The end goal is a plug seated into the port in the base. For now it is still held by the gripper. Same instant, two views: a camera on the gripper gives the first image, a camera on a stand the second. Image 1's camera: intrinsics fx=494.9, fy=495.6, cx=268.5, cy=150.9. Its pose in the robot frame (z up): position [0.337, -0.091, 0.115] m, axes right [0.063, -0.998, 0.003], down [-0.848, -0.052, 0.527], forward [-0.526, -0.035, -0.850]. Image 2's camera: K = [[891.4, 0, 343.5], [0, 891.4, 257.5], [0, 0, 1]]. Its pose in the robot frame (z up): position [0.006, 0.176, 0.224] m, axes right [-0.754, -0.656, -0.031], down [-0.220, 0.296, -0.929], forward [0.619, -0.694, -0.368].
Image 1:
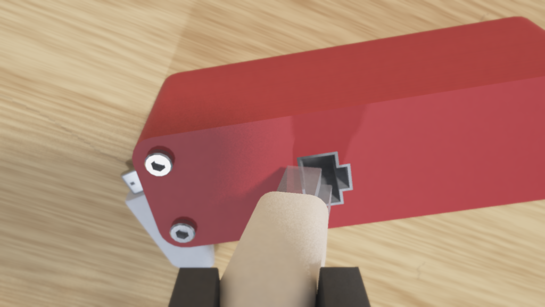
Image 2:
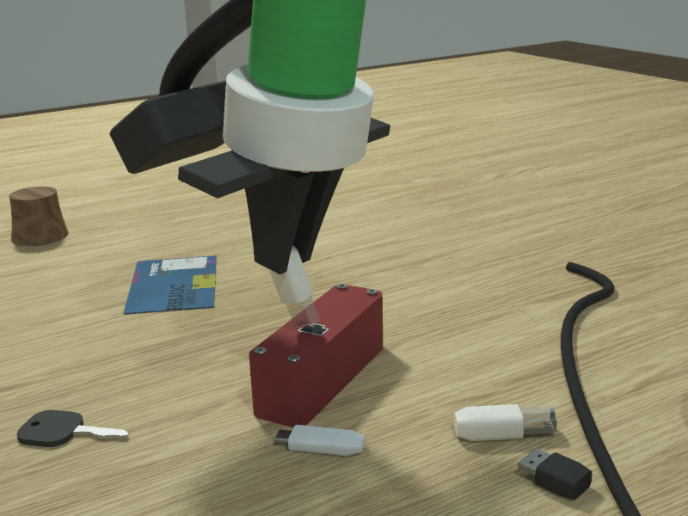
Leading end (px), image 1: [303, 193]
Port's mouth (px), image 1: [320, 181]
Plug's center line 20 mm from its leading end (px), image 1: [287, 245]
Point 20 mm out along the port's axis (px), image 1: [331, 248]
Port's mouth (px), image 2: [313, 329]
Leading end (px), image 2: [307, 324]
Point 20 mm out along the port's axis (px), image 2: [311, 292]
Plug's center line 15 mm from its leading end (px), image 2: [297, 297]
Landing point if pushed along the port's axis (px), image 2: [307, 332]
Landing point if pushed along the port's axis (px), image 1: [301, 180]
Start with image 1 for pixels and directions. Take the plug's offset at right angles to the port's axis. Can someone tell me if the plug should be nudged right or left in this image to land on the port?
It should be nudged right.
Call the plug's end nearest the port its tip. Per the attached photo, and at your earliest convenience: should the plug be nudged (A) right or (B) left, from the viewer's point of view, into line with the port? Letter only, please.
A
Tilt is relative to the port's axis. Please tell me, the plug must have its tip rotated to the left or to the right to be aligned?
To the left.
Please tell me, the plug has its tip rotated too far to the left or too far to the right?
Too far to the right.
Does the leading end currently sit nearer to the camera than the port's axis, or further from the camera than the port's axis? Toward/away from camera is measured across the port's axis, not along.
Nearer
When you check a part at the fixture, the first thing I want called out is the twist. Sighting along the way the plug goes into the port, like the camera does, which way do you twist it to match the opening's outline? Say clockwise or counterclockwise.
counterclockwise
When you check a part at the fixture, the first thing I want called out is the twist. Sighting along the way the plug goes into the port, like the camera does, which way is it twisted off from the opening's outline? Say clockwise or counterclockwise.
clockwise
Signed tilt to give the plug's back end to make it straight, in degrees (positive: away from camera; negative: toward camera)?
+13°
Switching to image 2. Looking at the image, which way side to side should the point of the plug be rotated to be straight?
Left
